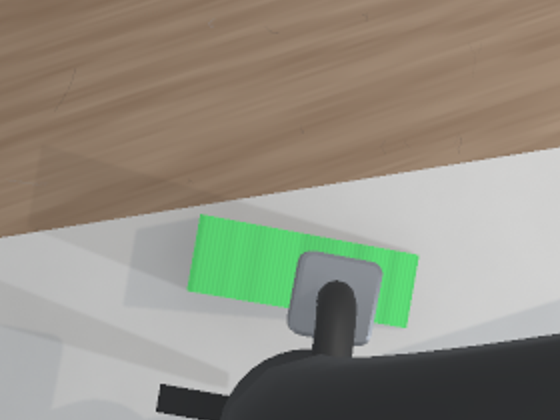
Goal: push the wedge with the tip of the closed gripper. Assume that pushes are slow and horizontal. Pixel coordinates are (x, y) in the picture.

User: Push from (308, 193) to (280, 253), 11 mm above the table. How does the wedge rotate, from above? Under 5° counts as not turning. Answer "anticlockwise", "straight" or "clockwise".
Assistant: straight
